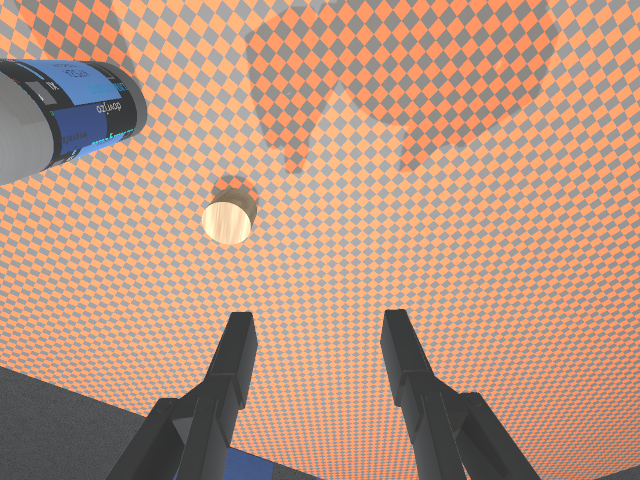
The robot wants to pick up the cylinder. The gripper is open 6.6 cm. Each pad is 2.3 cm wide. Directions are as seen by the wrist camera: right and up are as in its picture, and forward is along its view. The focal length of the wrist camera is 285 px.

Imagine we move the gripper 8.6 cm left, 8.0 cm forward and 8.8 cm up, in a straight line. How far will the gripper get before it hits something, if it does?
All the way

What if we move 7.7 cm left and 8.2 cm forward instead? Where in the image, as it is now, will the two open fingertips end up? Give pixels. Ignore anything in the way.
(183, 297) and (265, 296)

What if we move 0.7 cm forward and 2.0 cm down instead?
(258, 362) and (379, 360)

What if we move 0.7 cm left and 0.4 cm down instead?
(241, 336) and (367, 334)

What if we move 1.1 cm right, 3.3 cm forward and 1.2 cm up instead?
(283, 293) and (387, 292)

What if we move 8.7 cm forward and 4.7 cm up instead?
(279, 239) and (359, 238)

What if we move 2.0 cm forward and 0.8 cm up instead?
(263, 304) and (374, 302)

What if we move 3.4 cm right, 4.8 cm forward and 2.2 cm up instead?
(321, 275) and (416, 274)

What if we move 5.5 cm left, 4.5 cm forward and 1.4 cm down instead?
(189, 329) and (287, 327)
